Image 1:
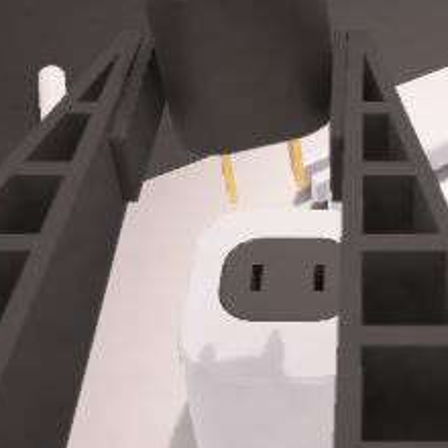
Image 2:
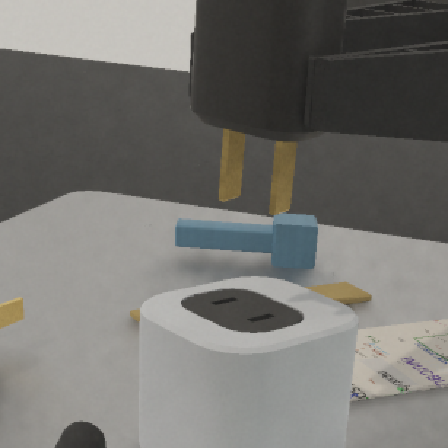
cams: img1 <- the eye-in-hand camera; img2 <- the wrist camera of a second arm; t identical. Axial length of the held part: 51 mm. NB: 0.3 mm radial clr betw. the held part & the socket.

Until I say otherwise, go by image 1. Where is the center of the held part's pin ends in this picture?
(265, 185)
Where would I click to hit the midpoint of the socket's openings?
(287, 277)
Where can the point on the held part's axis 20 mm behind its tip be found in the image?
(252, 101)
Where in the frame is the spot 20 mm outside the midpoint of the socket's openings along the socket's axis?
(282, 207)
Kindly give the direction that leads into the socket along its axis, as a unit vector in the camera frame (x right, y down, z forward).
[0.00, 0.79, 0.61]
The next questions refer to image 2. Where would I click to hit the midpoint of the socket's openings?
(242, 309)
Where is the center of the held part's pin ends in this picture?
(254, 205)
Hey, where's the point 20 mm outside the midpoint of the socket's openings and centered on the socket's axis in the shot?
(247, 223)
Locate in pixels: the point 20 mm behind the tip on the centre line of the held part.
(262, 111)
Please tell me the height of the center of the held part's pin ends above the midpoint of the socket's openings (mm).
24.8
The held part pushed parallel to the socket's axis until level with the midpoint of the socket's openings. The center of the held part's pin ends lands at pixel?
(247, 314)
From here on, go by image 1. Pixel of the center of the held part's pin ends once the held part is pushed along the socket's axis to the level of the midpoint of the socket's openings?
(273, 273)
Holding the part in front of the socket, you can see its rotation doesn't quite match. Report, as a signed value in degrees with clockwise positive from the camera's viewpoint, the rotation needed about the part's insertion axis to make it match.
+16 degrees
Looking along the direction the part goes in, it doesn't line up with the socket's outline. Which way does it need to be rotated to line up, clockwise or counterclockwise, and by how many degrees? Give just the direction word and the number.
clockwise 16
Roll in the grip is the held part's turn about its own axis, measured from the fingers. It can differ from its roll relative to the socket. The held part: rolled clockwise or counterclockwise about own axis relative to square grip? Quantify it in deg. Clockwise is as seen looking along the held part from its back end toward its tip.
16° counterclockwise
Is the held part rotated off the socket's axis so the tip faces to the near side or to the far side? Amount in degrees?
0°
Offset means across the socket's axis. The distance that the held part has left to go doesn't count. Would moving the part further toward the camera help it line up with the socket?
Yes
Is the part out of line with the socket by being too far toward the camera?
No
